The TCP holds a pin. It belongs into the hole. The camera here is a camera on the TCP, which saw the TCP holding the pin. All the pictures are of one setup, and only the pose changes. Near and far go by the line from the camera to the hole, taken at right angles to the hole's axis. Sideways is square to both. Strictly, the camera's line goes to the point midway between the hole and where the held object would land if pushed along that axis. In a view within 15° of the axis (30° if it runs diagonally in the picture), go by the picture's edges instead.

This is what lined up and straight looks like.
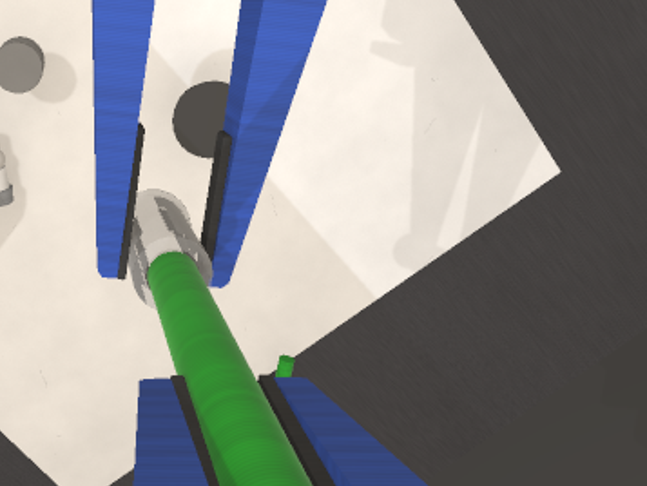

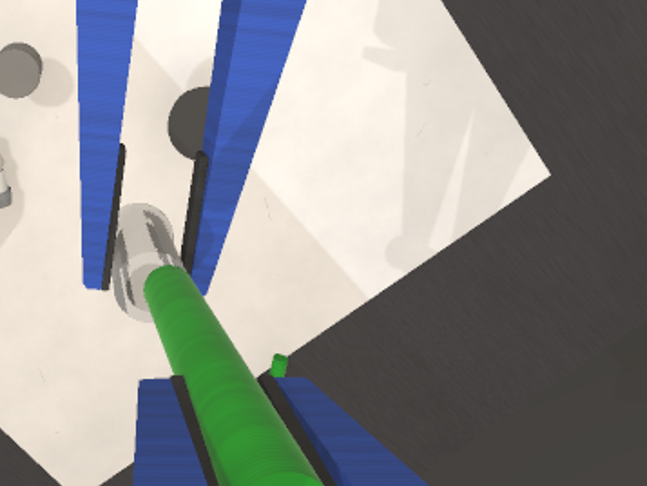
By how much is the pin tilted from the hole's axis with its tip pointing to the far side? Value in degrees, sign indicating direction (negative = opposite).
3.8
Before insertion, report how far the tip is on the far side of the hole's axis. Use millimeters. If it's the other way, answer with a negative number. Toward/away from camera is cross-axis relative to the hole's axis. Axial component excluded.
-2
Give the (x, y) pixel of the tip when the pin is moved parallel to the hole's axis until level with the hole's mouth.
(163, 275)

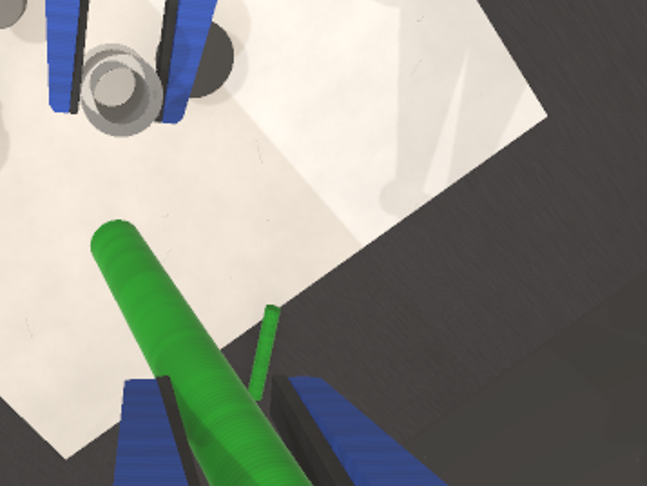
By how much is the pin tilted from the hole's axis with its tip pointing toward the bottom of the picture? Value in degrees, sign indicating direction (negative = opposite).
-9.9
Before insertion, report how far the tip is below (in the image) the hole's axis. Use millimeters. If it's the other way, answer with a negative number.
29
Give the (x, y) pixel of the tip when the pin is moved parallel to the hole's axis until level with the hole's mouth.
(112, 230)

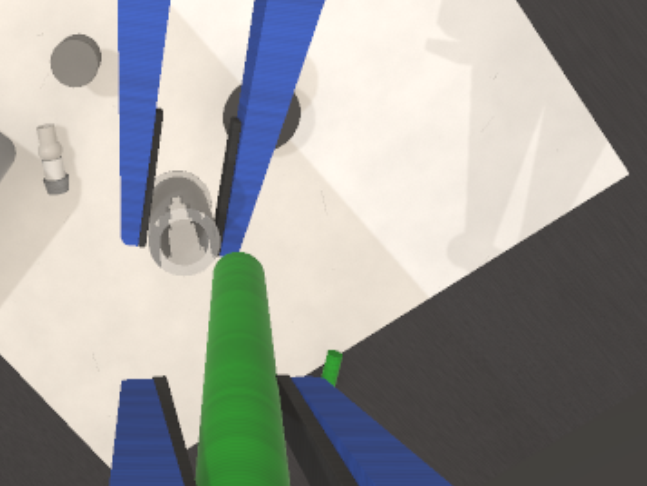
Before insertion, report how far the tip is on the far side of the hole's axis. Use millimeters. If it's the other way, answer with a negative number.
4
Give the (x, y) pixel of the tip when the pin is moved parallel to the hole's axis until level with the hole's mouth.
(226, 245)

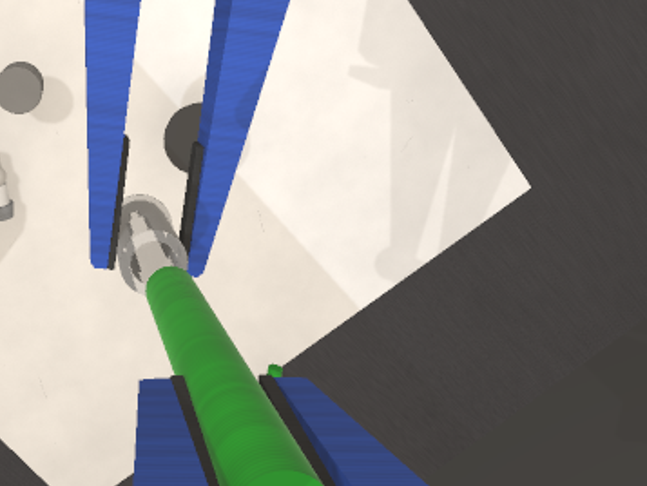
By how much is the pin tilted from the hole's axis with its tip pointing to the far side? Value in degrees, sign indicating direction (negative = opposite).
1.9
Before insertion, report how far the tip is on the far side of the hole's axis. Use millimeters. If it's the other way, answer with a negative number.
-2
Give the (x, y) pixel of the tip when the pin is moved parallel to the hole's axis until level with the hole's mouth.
(155, 256)

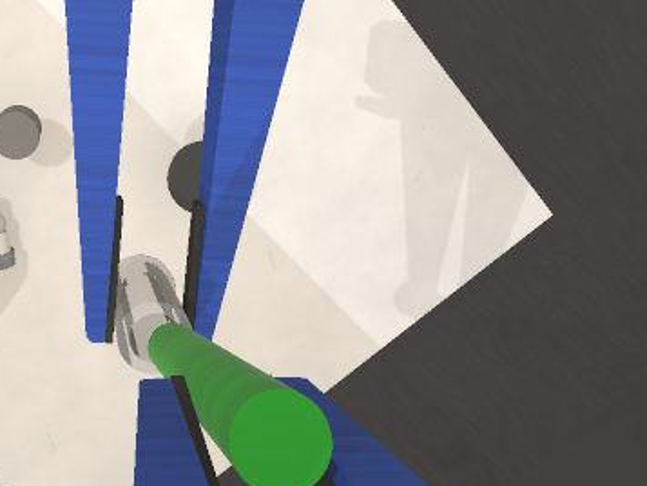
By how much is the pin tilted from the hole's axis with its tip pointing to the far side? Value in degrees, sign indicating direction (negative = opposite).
14.1
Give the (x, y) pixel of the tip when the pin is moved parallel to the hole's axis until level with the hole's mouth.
(167, 334)

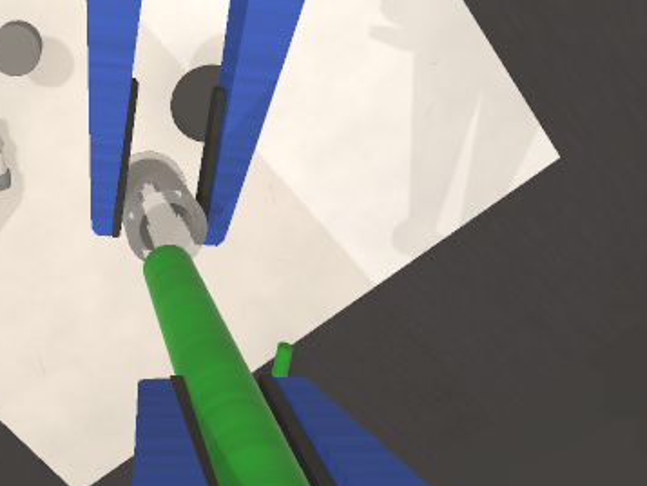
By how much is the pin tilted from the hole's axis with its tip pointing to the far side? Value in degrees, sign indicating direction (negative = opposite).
-2.3
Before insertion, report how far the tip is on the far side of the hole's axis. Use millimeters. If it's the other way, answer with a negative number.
8
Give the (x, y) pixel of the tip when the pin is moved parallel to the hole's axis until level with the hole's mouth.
(167, 266)

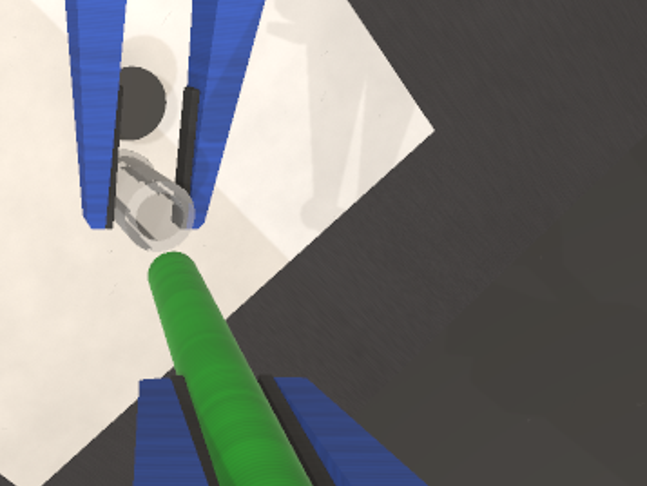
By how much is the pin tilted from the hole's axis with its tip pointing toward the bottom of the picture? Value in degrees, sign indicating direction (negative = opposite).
-0.8
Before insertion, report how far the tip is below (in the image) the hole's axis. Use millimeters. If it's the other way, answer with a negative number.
8
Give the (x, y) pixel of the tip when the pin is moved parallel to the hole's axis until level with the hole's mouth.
(150, 250)
